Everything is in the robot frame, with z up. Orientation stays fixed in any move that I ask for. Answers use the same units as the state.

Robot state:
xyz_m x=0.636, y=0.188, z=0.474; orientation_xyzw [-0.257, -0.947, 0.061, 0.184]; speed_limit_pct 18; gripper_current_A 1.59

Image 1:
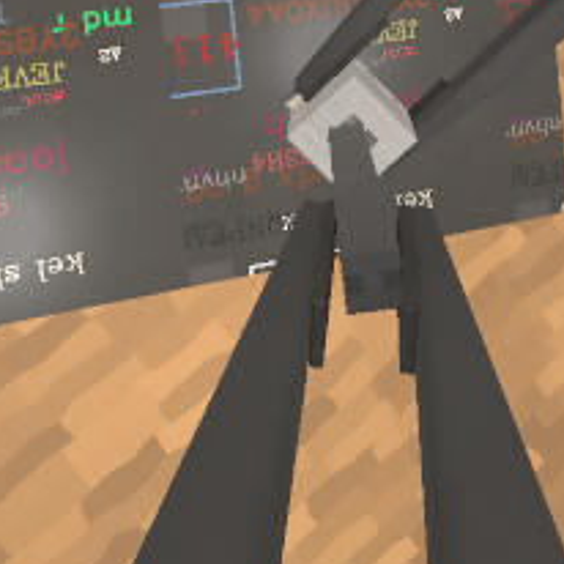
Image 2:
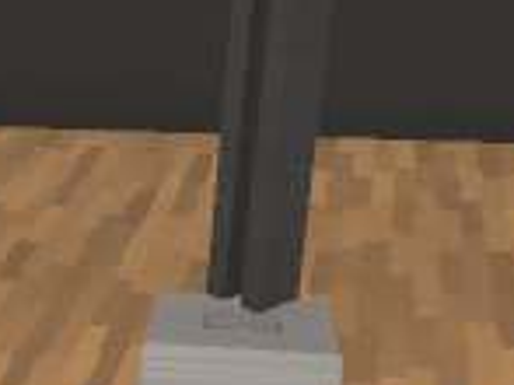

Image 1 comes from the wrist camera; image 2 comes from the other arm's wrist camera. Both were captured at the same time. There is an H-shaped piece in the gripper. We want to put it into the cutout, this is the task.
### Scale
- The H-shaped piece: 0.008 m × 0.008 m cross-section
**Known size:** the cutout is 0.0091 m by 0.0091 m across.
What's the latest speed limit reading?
18%
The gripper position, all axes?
x=0.636, y=0.188, z=0.474
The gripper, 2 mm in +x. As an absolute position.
x=0.638, y=0.188, z=0.474
